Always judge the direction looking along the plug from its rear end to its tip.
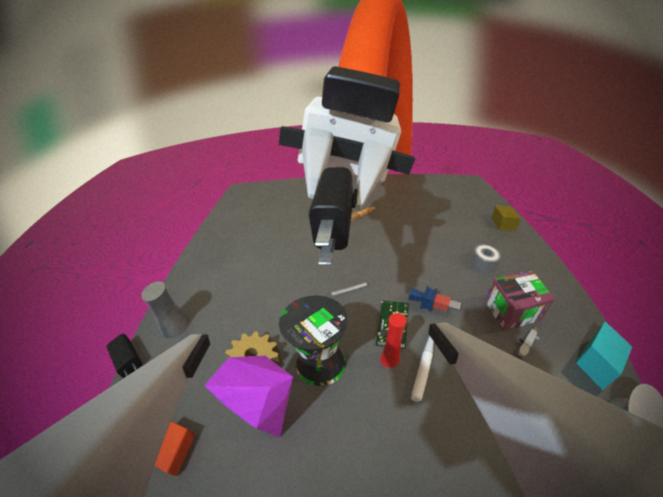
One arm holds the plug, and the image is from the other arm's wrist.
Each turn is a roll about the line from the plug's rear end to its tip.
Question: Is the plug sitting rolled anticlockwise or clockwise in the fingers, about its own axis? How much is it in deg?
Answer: clockwise, 15°

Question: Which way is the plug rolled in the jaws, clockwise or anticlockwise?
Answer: clockwise
